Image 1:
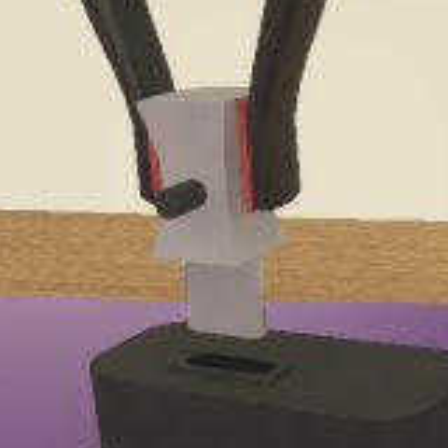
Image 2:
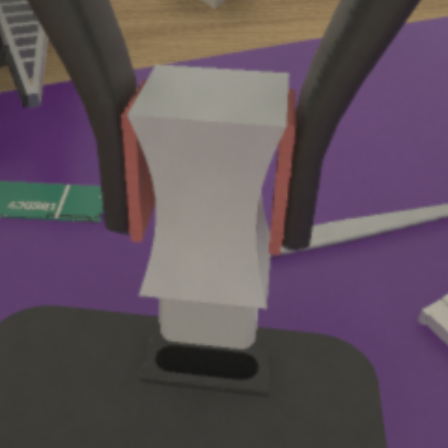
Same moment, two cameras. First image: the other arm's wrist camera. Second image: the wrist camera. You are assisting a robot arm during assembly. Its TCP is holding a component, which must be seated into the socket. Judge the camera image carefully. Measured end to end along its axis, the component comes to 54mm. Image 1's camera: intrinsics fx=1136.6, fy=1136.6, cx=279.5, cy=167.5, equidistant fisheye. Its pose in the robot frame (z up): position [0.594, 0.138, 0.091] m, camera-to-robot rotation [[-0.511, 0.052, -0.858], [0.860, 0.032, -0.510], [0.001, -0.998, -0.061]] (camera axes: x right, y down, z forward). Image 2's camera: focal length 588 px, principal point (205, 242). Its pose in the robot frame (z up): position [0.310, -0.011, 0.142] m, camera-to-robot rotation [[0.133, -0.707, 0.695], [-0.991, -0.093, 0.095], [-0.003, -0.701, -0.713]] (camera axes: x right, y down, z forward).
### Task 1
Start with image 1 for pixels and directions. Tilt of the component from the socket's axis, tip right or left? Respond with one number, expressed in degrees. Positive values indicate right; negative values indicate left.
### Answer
0

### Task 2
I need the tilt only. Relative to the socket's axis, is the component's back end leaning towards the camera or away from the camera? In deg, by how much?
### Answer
0 degrees

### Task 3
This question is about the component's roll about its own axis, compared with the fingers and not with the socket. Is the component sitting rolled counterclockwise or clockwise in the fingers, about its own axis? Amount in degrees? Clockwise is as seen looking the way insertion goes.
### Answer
0 degrees

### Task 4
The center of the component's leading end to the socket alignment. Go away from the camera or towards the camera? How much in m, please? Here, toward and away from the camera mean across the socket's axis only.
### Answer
0.0000 m
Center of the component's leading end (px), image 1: (228, 331)
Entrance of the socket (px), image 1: (231, 363)
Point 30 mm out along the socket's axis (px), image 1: (219, 237)
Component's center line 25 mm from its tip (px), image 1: (217, 224)
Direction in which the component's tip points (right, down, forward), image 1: [0.08, 0.98, 0.19]
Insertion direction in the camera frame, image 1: [0.08, 0.98, 0.19]
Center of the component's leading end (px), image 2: (207, 336)
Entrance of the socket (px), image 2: (206, 362)
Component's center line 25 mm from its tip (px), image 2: (210, 241)
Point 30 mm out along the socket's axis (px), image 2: (209, 253)
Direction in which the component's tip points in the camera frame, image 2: [-0.02, 0.80, 0.60]
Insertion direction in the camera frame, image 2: [-0.02, 0.80, 0.60]
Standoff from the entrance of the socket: 0.0079 m
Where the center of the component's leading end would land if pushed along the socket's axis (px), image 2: (206, 362)
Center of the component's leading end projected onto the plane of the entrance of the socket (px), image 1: (231, 363)
